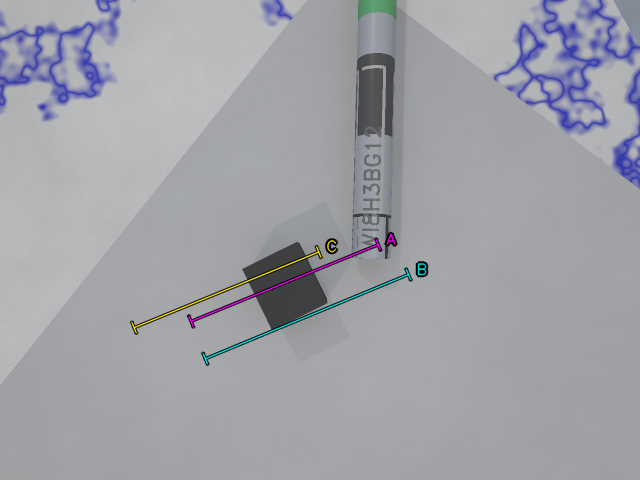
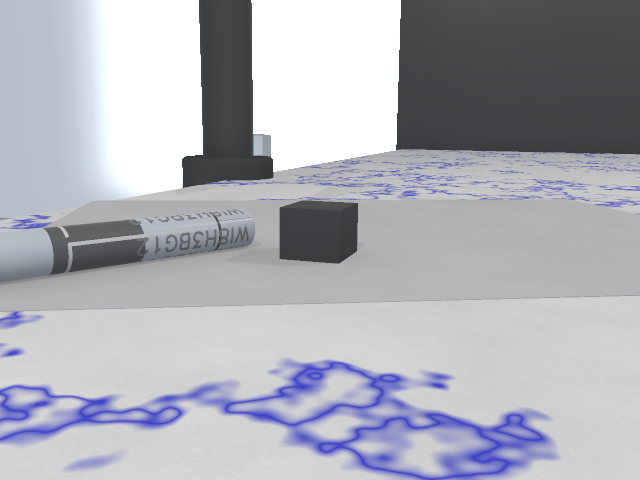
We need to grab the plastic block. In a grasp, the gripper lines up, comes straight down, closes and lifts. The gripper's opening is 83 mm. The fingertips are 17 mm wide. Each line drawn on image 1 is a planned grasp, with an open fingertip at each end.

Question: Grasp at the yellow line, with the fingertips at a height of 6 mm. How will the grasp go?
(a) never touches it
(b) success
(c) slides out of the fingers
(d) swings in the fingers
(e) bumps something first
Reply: b
